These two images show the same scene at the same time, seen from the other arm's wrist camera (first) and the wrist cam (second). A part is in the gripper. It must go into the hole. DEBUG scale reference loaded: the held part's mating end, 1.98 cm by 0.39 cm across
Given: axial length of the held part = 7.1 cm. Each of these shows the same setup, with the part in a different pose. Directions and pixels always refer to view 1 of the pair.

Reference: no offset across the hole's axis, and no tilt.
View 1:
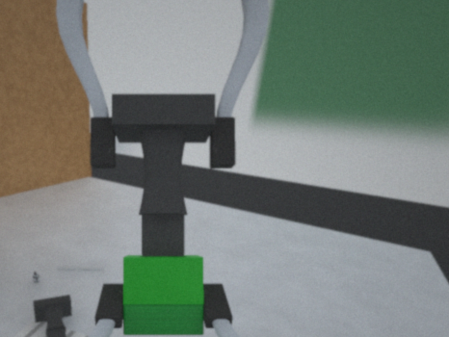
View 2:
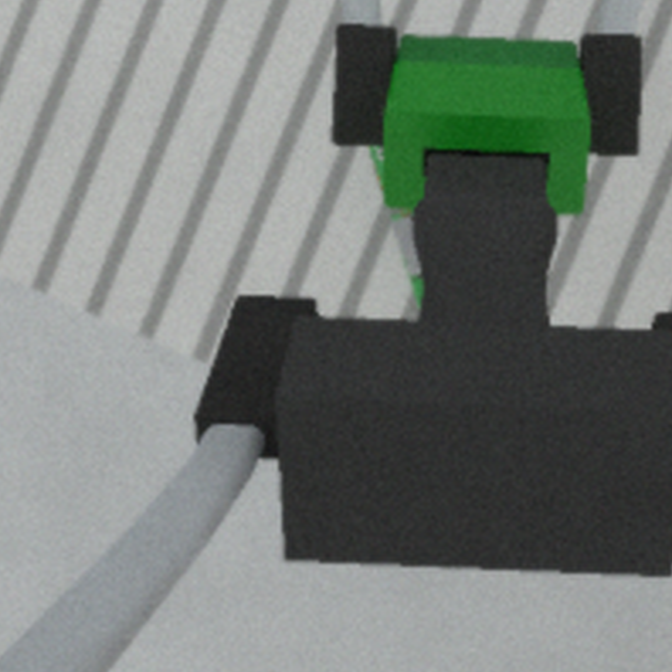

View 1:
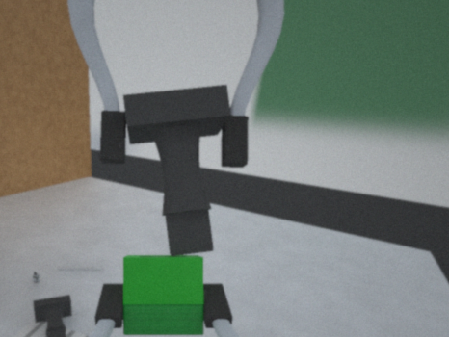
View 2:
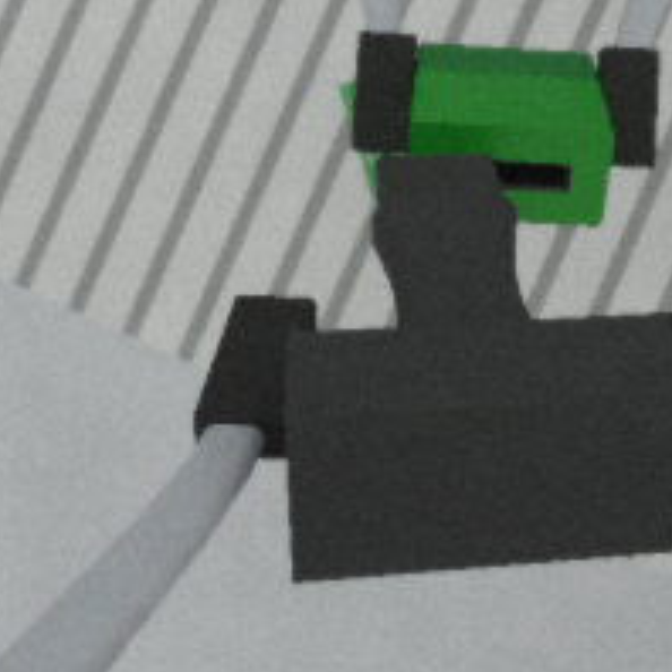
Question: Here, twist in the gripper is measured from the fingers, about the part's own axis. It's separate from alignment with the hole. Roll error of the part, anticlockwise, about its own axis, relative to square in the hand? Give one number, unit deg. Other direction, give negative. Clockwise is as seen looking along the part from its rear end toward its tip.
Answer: 0
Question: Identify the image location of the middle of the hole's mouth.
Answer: (163, 256)
